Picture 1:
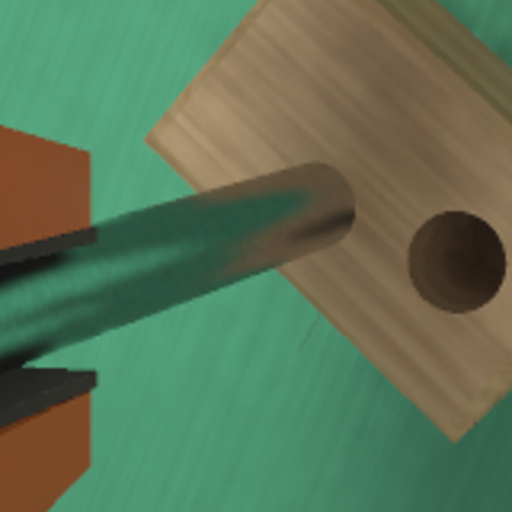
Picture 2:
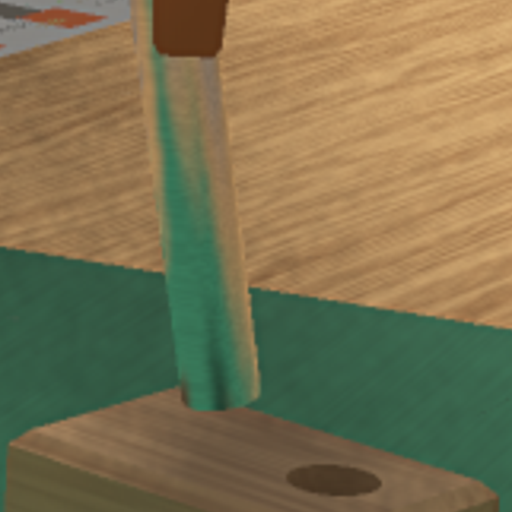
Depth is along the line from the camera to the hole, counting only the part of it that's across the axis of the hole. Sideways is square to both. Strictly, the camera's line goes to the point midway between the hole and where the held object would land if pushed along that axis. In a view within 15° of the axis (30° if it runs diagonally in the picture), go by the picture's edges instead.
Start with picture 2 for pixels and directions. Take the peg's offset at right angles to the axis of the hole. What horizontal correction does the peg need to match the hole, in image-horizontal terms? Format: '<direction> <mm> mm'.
right 14.5 mm
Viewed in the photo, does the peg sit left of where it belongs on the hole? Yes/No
Yes
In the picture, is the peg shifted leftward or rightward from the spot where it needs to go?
It's shifted leftward.
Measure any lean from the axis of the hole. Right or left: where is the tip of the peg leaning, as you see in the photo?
right
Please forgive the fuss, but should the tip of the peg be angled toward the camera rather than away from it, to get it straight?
Yes
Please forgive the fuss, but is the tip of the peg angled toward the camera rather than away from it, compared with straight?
No
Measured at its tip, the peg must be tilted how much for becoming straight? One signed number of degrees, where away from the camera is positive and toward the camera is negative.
-5.4°
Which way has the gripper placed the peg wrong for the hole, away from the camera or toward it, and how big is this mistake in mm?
Away from the camera, 6.1 mm.
